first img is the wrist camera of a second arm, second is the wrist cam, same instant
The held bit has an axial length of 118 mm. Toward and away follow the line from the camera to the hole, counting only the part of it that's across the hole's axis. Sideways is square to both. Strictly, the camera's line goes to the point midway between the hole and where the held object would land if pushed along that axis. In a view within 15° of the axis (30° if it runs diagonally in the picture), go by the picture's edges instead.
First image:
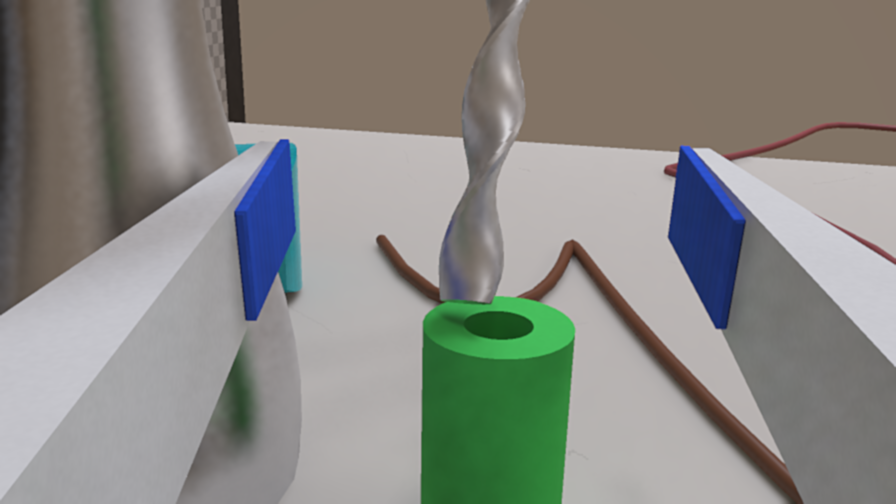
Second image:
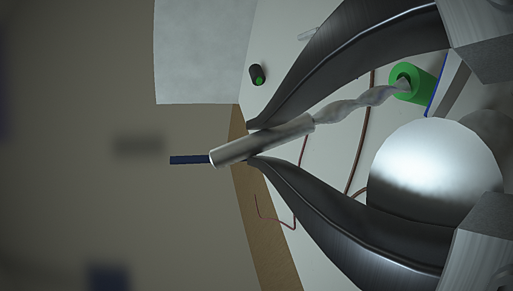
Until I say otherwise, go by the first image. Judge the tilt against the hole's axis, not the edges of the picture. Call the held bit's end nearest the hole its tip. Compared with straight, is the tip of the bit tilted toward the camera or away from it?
The tip is tilted 29° toward the camera.
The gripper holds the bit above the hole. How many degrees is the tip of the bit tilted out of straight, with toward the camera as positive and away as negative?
+29°
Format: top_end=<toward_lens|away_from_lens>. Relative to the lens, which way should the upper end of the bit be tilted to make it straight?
top_end=toward_lens
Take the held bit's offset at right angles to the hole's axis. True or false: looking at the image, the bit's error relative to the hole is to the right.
False
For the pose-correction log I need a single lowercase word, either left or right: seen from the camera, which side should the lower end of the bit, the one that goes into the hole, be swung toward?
right
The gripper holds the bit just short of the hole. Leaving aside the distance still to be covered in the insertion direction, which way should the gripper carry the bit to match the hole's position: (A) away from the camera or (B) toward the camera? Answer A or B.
B
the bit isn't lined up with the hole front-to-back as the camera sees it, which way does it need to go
forward, toward the camera
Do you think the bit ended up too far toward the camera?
No
